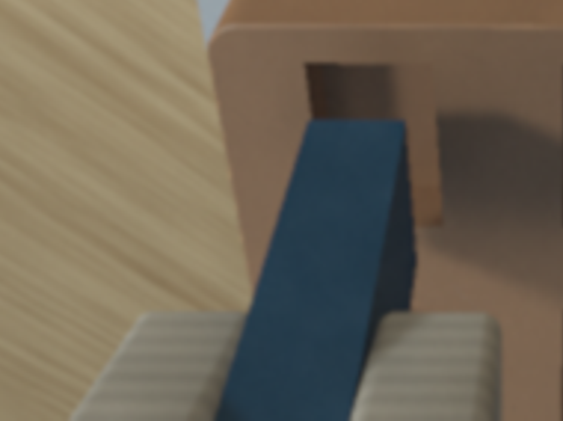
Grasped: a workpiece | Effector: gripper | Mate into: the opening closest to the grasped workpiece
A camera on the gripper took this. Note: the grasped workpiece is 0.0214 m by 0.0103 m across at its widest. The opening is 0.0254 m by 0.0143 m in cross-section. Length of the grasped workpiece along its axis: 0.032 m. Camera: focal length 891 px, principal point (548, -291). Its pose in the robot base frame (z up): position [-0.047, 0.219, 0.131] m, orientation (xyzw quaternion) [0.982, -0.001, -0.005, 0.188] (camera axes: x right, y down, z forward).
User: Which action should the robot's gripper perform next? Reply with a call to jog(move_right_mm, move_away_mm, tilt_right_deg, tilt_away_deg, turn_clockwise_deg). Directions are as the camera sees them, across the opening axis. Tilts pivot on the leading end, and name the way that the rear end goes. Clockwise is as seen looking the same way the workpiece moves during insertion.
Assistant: jog(0.1, 0.4, -1, 0, 0)
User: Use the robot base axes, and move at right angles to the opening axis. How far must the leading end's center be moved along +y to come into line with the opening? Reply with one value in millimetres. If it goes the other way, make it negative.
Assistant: -0.4
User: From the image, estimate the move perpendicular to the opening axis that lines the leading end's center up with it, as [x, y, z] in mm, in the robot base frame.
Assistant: [0.0, -0.4, 0.0]
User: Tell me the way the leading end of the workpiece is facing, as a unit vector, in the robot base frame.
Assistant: [-0.01, 0.00, -1.00]
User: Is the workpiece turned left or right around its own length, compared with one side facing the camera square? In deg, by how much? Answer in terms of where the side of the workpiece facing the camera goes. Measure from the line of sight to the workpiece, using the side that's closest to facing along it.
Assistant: left, 13 deg
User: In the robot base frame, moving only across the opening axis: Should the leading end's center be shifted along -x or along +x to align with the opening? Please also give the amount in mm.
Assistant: 0.0 mm
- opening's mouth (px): (376, 148)
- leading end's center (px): (365, 192)
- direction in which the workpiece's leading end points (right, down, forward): [0.00, -0.37, 0.93]
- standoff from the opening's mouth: 6.1 mm
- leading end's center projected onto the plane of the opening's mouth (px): (376, 145)
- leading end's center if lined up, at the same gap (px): (365, 194)
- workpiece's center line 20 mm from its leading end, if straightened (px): (320, 388)
